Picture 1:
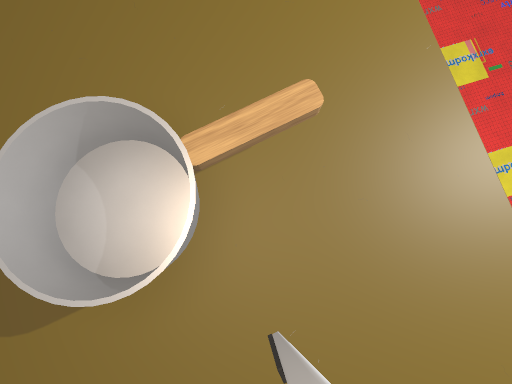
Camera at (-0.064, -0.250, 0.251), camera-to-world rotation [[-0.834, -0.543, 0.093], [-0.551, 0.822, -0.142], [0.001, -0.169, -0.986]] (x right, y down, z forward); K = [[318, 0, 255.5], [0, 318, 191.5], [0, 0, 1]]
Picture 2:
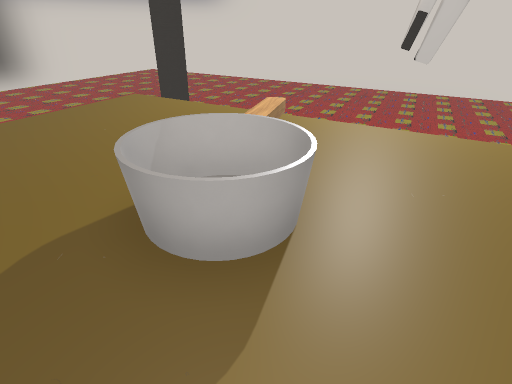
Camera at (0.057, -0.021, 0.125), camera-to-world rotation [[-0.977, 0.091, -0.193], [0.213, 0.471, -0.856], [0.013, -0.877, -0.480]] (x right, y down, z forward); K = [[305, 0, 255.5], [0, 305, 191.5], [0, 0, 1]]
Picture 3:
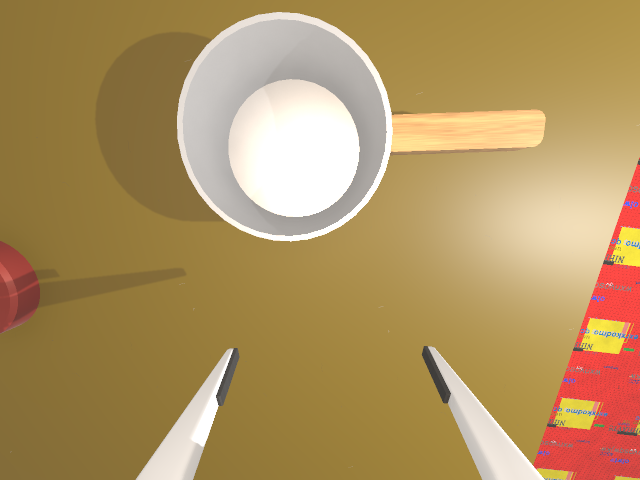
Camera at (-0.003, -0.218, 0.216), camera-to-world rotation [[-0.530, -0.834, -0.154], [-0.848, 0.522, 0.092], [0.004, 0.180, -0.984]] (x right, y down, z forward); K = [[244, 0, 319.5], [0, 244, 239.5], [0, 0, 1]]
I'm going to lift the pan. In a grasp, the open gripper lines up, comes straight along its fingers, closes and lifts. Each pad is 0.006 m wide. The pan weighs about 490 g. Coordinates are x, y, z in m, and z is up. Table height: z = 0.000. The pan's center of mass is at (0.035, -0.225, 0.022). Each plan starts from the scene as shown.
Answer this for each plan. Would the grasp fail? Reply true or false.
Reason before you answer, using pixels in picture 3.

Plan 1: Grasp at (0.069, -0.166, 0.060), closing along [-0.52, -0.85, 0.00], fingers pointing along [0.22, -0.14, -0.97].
Open fingertips: (110, 139) and (254, 138)
Their height above the table: 0.060 m
Way in: clear.
Between the pads: nothing. They close 0.002 m short of it.
Answer: true

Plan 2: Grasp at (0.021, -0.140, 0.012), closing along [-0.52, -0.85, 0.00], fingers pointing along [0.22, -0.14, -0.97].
Open fingertips: (171, 221) and (276, 220)
Their height above the table: 0.012 m
Way in: a finger hits the pan at (274, 239).
Answer: true
